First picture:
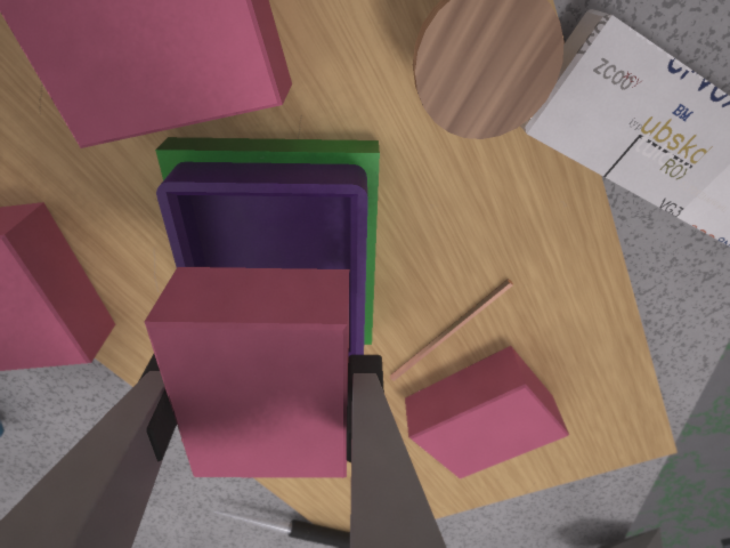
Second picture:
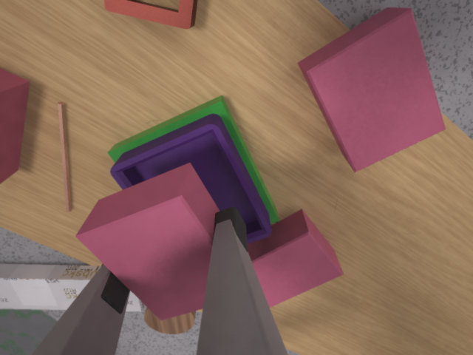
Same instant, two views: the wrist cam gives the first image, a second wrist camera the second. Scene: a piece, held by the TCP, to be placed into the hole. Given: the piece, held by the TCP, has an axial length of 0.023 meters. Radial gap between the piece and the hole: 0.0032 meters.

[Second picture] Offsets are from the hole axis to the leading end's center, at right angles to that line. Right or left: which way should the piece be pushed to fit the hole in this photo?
It should be pushed to the right.
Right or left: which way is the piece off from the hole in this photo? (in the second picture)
It's off to the left.
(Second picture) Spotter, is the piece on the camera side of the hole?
Yes
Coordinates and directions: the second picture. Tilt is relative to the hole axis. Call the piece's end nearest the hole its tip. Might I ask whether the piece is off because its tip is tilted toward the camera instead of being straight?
Yes
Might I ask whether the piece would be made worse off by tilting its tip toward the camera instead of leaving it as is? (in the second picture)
Yes
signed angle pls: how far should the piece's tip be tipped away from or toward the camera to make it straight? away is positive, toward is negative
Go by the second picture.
+2°
